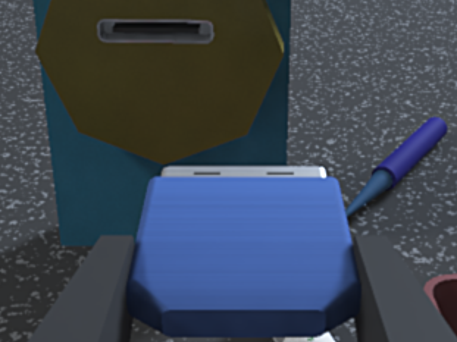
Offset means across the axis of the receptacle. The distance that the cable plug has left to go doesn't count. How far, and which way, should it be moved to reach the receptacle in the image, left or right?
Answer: 29.9 mm left
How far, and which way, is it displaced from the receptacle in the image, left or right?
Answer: 29.9 mm right
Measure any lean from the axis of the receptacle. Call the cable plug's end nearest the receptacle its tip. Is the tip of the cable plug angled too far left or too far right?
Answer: Too far left
